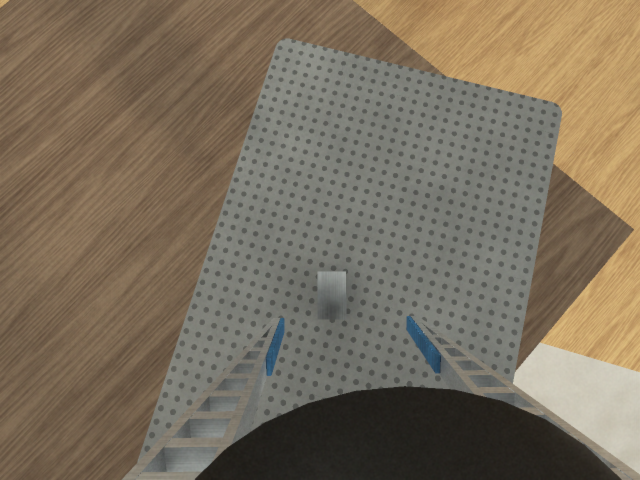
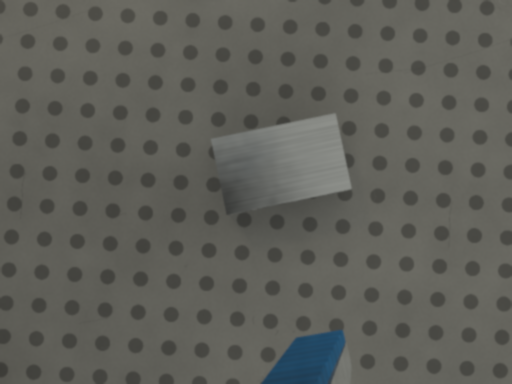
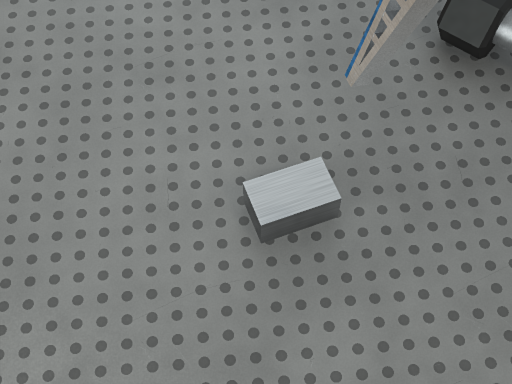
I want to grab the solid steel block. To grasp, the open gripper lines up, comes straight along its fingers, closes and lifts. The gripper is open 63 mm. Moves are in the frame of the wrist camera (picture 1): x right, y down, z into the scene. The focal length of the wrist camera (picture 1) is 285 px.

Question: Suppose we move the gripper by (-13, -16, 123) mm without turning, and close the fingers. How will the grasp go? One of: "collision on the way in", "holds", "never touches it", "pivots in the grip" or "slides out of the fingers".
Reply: never touches it

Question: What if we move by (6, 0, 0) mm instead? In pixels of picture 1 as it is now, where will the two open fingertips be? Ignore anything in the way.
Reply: (297, 324) and (418, 322)

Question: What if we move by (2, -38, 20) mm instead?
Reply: (292, 249) and (400, 247)
